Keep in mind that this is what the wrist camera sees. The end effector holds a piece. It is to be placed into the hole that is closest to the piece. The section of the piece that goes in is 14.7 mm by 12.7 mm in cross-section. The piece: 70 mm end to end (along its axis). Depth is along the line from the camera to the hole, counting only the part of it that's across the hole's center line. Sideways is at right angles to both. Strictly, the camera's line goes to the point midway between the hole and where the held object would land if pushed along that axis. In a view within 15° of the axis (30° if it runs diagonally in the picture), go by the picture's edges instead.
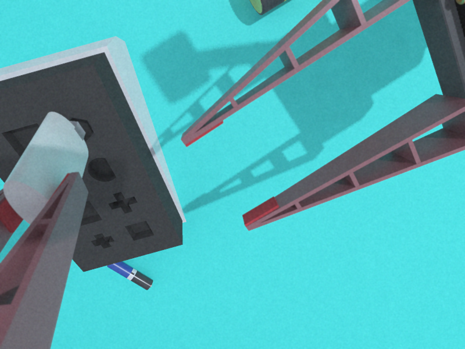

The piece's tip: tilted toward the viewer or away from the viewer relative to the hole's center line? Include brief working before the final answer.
If it were straight, the piece would be seen about 32° from end-on
It's seen about 27° from end-on
Its tail end leans 32 - 27 = 5° toward the viewer, so its tip points away from the viewer
Final answer: away
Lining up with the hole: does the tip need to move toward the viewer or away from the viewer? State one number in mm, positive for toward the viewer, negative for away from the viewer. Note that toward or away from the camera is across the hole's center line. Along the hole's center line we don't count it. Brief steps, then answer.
Tip at (71, 131), hole at (79, 130)
Gap along the axis ≈ 10.8 mm
Pushed straight in, it lands at (76, 122)
Its miss has a component of 5.4 px toward the viewer
Scale that way ≈ 1.46 px/mm
Offset = 5.4 / 1.46 = 3.7 mm
Final answer: -3.7
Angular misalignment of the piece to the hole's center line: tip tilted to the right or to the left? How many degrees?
left, 4 deg
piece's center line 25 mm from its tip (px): (62, 152)
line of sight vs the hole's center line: 31 deg
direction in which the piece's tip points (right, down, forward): [-0.27, -0.53, 0.80]
